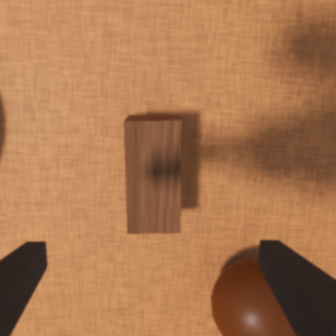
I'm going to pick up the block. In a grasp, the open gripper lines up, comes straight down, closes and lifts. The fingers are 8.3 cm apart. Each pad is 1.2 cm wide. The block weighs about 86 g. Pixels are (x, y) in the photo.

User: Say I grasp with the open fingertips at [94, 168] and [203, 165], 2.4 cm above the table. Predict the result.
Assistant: It's held firmly, and lifts cleanly.
